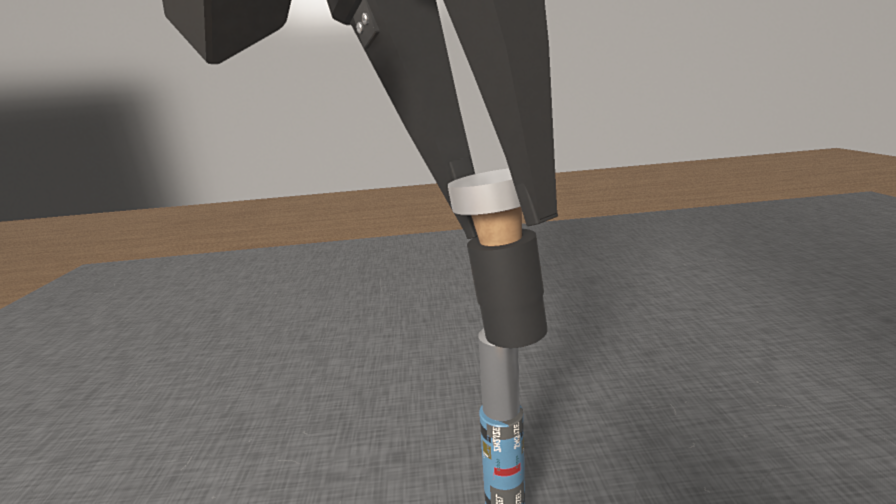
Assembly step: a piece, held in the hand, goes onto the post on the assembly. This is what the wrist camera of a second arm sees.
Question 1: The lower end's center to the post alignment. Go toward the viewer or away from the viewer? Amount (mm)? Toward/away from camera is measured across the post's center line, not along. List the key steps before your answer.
Lower end at (516, 332), post at (497, 331)
Gap along the axis ≈ 7.6 mm
Pushed straight on, it lands at (516, 345)
Its miss has a component of 14.1 px toward the viewer
Scale that way ≈ 1.04 px/mm
Offset = 14.1 / 1.04 = 13.6 mm
Answer: Away, 13.6 mm
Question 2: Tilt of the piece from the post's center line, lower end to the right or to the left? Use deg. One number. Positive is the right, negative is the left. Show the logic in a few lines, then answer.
Lower end at (516, 332)
50 mm back along its center line: (500, 235)
If it were straight, that would be at (513, 236)
The difference has a component of 13.3 px to the left
At about 2.21 px/mm, that's 13.3 / 2.21 = 6.0 mm
Its back end leans asin(6.0 / 50) = 7° that way, so its lower end points to the right
Answer: 7
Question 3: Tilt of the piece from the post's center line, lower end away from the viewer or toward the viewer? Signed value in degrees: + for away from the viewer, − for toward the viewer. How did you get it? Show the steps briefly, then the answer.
Lower end at (516, 332)
50 mm back along its center line: (500, 235)
If it were straight, that would be at (513, 236)
The difference has a component of 1.9 px away from the viewer
At about 0.71 px/mm, that's 1.9 / 0.71 = 2.7 mm
Its back end leans asin(2.7 / 50) = 3° that way, so its lower end points toward the viewer
Answer: -3
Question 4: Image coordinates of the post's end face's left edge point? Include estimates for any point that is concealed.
(481, 332)
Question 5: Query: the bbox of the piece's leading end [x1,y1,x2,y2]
[485, 318, 547, 348]
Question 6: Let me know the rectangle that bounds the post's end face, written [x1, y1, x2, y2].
[481, 323, 514, 340]
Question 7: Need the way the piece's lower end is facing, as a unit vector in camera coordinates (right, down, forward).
[0.19, 0.94, 0.28]
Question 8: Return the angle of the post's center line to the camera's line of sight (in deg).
59°
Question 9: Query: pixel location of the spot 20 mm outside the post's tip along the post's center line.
(496, 297)
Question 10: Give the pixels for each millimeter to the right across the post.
1.9
